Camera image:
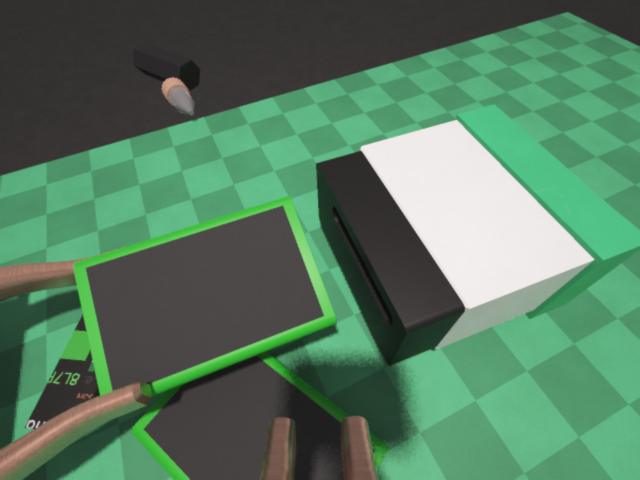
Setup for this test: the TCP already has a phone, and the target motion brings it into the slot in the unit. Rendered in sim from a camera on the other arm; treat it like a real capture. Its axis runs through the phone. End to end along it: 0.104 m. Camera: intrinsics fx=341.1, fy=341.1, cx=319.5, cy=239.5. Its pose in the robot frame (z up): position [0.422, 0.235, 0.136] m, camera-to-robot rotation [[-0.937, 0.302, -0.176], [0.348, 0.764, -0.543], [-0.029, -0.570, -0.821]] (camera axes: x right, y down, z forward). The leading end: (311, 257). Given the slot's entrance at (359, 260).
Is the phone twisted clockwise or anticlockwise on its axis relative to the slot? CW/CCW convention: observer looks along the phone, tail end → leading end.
Clockwise
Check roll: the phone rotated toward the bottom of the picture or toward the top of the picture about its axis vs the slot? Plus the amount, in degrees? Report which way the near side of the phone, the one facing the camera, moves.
Down, 20°
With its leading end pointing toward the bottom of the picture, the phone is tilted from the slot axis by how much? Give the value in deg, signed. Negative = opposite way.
-1
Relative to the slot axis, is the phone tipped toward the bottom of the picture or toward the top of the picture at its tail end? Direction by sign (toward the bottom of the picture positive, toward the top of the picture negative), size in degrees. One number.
1
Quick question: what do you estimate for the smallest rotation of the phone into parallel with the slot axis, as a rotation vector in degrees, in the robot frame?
[0, 0, -1]
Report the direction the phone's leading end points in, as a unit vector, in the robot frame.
[-1.00, -0.02, 0.01]
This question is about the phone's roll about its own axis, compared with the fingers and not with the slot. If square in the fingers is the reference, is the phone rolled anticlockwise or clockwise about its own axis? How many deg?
Clockwise, 20°
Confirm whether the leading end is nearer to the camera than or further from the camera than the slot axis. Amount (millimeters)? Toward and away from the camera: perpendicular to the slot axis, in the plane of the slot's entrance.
Further, 5 mm
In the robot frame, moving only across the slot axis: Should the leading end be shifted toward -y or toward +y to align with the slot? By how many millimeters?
+y, 11 mm
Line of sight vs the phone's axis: 82°
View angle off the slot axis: 75°
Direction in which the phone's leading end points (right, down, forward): [0.93, -0.32, 0.18]
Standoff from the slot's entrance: 21 mm
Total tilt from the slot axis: 1°
